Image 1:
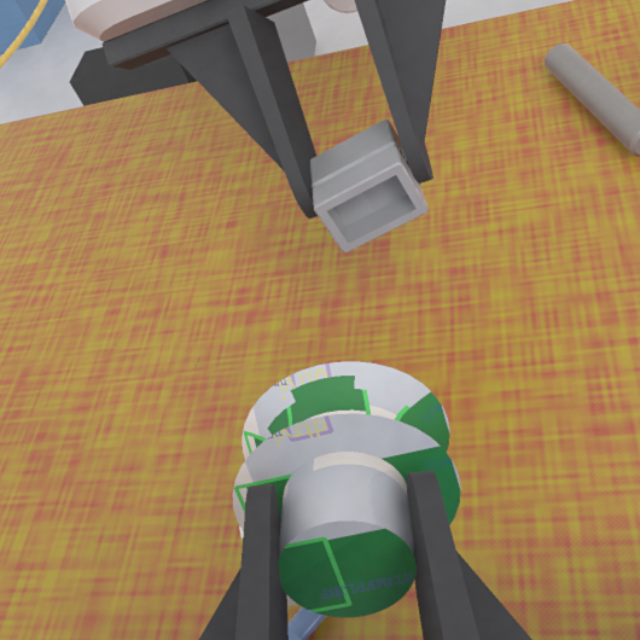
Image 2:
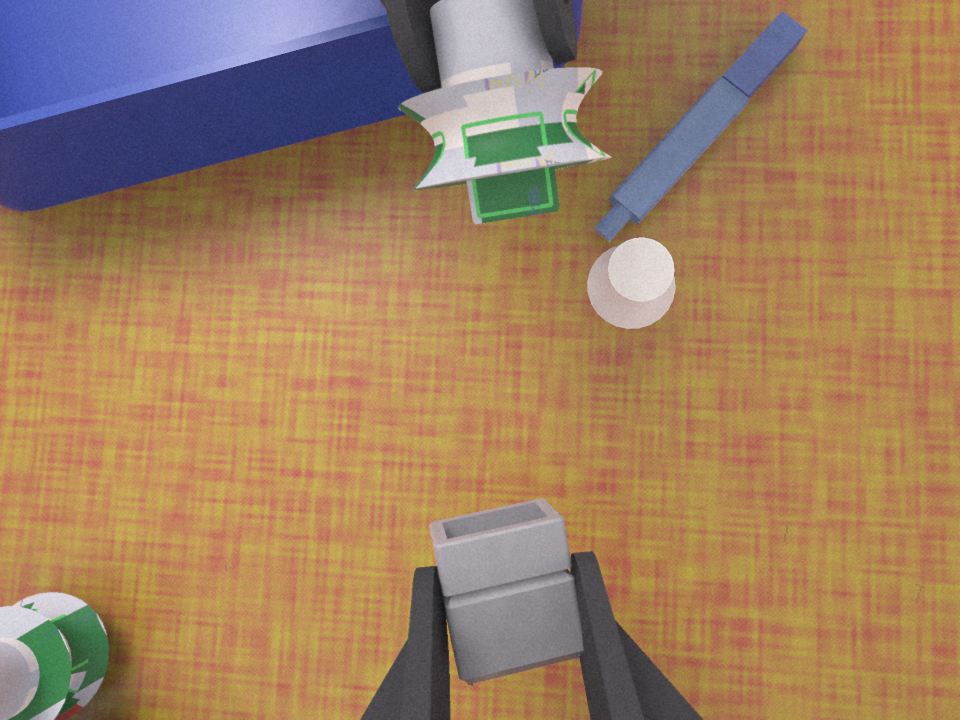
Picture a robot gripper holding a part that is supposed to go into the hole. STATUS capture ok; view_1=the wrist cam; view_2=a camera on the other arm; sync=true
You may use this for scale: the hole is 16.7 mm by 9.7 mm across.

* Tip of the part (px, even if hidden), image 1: [344, 414]
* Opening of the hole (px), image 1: [371, 210]
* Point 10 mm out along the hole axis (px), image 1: [376, 234]
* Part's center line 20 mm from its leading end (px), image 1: [345, 495]
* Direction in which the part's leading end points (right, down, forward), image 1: [0.04, -0.42, 0.91]
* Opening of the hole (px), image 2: [493, 519]
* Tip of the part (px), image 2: [516, 217]
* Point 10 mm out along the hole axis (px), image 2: [482, 461]
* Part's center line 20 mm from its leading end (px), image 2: [499, 96]
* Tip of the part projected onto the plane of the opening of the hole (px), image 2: [565, 495]
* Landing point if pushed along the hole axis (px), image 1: [326, 254]
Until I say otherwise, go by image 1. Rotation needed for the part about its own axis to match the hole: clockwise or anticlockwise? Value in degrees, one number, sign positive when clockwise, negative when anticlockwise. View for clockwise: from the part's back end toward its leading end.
-13
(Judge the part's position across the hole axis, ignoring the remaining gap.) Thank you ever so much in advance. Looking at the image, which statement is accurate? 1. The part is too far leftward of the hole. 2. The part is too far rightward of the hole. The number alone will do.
1
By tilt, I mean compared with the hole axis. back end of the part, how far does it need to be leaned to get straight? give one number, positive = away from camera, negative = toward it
+8°
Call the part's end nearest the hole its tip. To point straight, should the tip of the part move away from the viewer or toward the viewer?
toward
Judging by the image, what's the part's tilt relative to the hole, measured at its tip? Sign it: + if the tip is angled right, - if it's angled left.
3°
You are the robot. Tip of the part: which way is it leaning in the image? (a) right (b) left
a
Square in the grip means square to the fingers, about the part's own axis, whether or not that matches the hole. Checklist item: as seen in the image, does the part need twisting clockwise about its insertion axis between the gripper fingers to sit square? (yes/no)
Yes
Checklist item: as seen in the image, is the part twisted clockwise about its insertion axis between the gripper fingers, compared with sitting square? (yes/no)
No
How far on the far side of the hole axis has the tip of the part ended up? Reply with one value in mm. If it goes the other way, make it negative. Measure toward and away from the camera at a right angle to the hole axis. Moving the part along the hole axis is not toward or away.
9.6
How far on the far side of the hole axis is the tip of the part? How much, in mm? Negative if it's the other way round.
9.6
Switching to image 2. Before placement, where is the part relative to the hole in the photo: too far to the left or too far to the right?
It's too far to the right.
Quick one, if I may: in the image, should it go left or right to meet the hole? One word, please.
left
